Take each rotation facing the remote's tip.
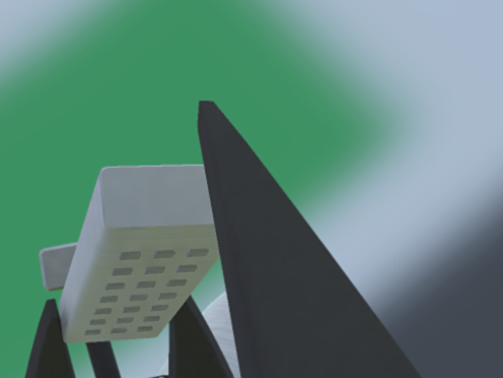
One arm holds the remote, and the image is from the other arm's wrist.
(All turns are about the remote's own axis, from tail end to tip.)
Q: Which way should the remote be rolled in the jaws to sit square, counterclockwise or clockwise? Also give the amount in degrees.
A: counterclockwise, 5 deg
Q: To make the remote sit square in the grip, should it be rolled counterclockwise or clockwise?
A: counterclockwise
